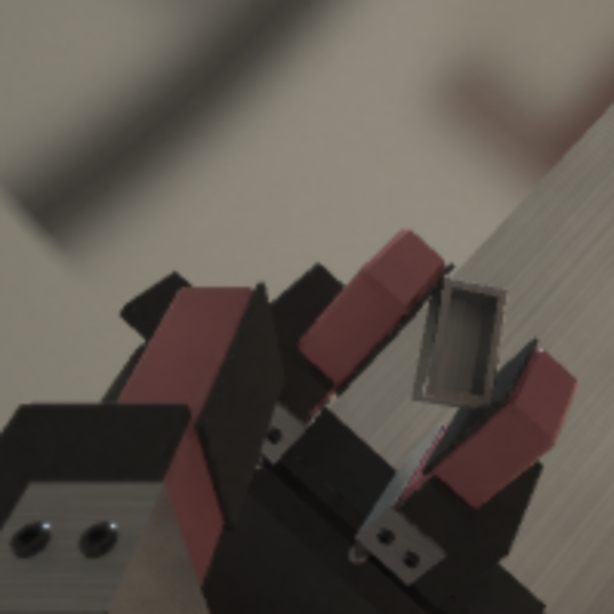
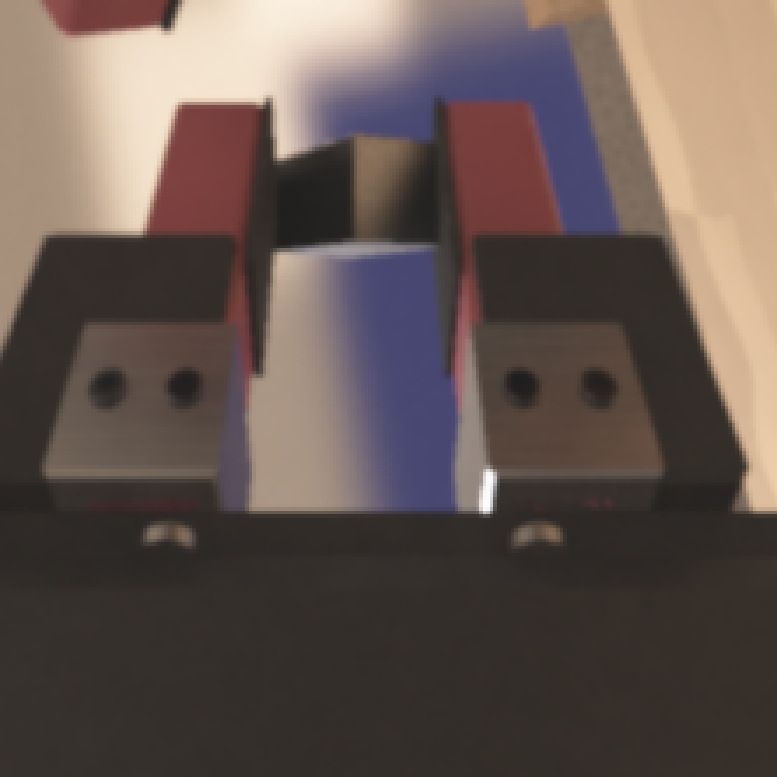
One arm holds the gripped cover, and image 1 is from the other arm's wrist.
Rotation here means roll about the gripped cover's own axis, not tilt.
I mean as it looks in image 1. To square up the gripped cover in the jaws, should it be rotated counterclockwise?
No

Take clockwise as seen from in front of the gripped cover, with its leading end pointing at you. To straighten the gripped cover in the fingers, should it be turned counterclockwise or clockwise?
Clockwise

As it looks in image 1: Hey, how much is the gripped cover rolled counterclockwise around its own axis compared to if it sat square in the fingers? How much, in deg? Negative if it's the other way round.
30.7
